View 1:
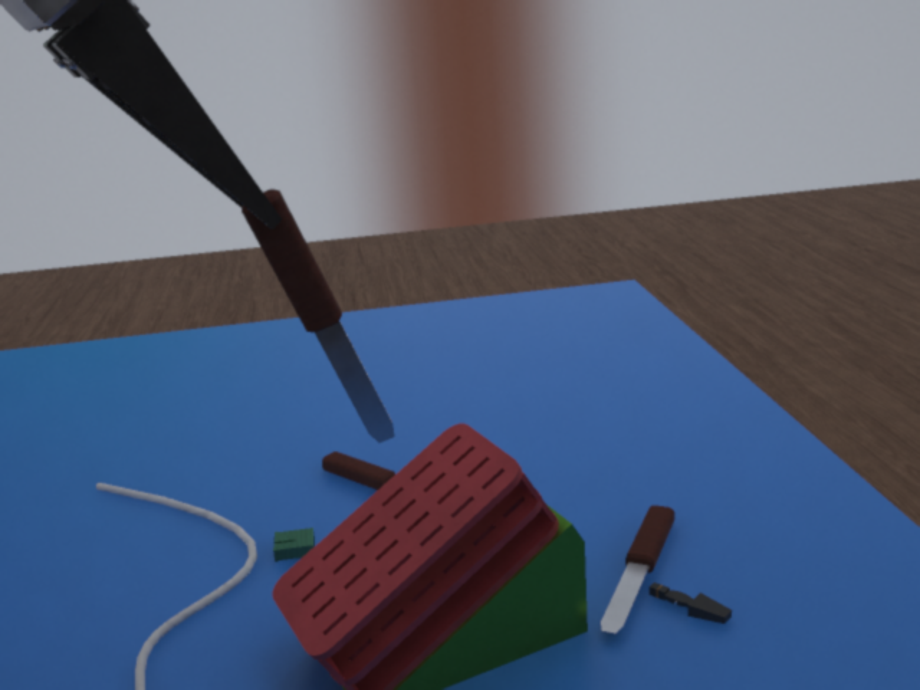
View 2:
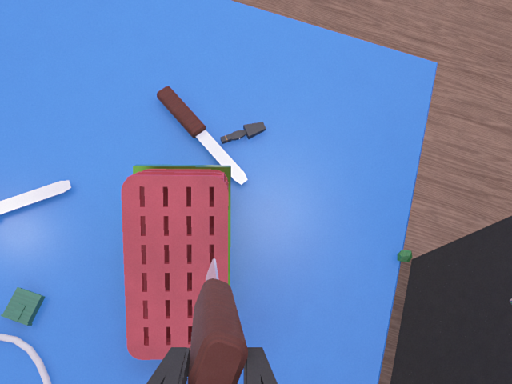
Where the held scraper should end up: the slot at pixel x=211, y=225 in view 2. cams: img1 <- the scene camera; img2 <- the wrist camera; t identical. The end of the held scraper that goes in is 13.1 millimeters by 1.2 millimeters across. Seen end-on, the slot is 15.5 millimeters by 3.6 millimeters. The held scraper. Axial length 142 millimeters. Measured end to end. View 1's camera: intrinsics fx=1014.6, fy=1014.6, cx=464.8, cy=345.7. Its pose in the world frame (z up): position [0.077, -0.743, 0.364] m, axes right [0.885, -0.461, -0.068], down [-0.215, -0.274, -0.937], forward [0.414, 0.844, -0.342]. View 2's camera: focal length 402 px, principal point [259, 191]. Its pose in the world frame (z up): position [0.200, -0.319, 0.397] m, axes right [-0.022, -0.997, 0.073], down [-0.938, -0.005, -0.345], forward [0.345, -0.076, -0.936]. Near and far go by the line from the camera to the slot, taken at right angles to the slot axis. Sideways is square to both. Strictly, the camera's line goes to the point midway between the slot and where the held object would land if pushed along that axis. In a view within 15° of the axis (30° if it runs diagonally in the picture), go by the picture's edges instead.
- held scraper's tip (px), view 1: [386, 439]
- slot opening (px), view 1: [462, 506]
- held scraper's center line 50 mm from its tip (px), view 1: [346, 362]
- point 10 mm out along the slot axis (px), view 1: [453, 495]
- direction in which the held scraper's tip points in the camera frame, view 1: [0.35, 0.78, 0.52]
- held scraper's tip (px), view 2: [210, 266]
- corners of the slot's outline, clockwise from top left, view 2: [209, 216], [214, 216], [214, 235], [209, 235]
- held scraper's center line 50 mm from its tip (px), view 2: [211, 286]
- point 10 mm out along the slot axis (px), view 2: [211, 229]
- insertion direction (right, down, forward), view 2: [-0.07, -0.16, 0.98]
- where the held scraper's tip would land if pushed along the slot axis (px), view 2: [214, 237]
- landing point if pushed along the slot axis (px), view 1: [451, 520]
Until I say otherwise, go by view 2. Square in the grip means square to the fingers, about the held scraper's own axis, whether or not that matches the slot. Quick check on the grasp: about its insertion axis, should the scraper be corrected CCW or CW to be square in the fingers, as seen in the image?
CCW
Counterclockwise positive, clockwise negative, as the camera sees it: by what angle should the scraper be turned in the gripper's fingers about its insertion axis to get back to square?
21°
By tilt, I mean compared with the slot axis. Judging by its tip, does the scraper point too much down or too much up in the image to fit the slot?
down
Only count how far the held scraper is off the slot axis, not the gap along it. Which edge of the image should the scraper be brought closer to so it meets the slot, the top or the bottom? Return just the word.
top
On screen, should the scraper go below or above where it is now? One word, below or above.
above
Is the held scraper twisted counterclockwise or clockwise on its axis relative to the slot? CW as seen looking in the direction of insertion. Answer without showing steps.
clockwise
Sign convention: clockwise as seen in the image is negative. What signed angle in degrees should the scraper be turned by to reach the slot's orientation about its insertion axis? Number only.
22
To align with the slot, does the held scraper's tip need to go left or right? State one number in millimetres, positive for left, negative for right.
1.7
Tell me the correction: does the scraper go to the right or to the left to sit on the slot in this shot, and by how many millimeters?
To the left, 1.7 millimeters
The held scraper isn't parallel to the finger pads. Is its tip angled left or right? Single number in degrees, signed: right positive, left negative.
-6
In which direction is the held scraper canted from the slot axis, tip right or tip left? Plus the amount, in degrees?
left, 4°
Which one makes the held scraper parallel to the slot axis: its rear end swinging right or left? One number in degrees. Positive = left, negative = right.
4
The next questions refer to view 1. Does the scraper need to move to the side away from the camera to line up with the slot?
Yes
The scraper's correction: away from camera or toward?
Away from the camera.
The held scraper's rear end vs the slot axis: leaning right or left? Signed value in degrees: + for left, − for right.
-9
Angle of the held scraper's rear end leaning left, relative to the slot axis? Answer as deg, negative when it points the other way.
-9
